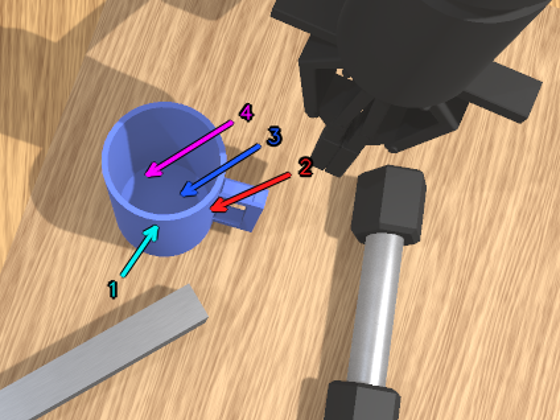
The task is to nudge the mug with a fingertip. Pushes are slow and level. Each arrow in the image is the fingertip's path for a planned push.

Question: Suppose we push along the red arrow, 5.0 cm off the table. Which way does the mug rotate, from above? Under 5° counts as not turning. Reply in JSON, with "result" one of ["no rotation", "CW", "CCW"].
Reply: {"result": "CW"}
